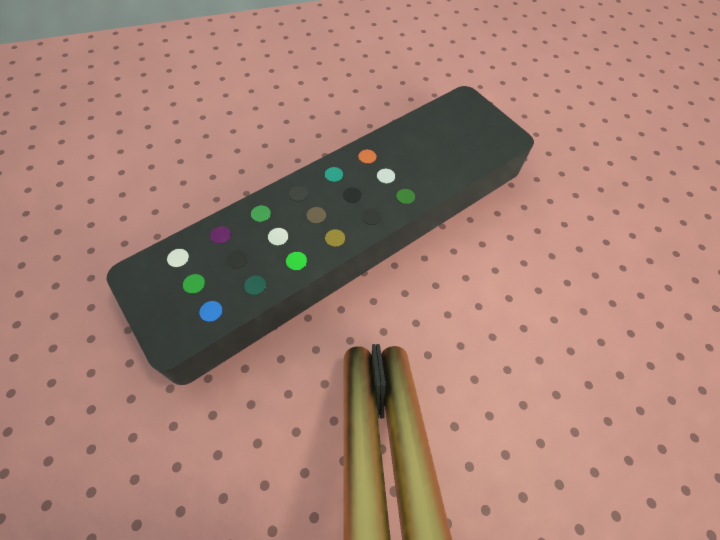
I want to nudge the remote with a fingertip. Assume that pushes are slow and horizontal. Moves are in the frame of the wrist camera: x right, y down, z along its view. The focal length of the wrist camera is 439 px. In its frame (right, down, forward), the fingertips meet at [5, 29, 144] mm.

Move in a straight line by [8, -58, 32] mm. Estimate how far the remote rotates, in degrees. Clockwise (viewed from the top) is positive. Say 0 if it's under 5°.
-12

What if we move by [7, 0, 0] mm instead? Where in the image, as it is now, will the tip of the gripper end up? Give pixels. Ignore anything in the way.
[395, 359]
